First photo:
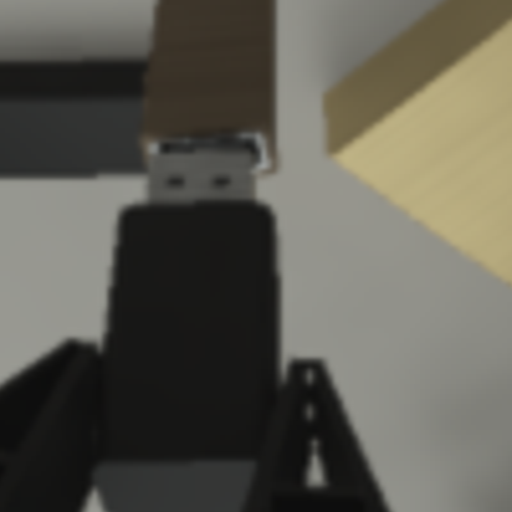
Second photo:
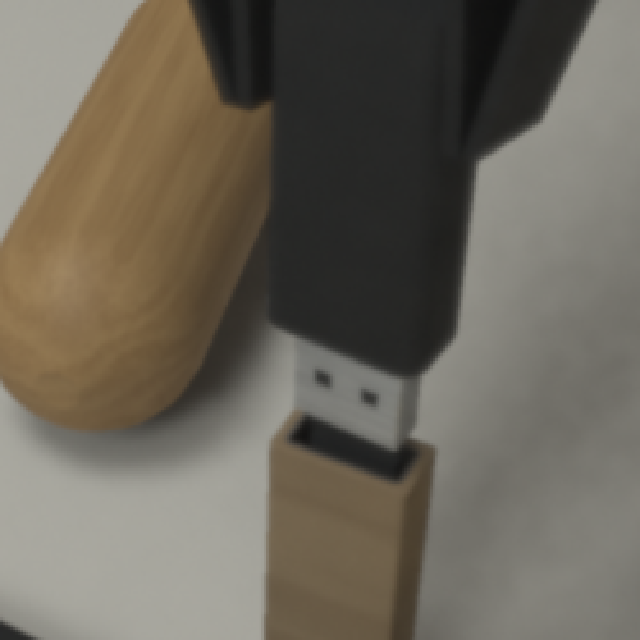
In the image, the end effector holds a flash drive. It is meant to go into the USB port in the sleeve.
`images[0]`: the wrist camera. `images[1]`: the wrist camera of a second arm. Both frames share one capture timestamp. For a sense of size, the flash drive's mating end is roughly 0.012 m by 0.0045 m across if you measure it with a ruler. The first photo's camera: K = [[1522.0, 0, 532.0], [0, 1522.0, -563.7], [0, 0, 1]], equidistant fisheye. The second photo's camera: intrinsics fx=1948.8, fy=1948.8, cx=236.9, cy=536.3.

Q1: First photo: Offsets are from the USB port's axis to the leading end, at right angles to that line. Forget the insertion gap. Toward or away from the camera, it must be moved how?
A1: Away from the camera
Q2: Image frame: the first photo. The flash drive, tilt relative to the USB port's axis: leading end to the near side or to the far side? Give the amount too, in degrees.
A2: far side, 1°
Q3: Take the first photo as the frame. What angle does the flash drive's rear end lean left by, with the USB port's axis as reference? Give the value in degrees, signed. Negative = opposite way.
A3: 1
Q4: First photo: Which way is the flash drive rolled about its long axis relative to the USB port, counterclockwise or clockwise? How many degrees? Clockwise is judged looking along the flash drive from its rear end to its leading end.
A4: clockwise, 4°
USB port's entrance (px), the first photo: (209, 155)
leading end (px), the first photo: (202, 165)
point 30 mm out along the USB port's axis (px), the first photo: (203, 333)
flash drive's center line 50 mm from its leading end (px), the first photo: (188, 492)
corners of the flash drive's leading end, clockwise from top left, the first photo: (149, 152), (251, 149), (255, 177), (154, 180)
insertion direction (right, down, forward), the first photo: [-0.15, -0.22, 0.96]
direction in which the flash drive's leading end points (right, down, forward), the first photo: [-0.14, -0.21, 0.97]
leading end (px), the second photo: (354, 417)
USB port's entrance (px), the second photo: (352, 446)
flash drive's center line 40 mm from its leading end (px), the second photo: (379, 78)
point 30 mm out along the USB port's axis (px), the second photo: (370, 210)
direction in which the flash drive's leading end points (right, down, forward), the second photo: [-0.01, 0.69, 0.73]
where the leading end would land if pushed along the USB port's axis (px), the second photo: (352, 438)
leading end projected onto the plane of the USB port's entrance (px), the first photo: (203, 149)
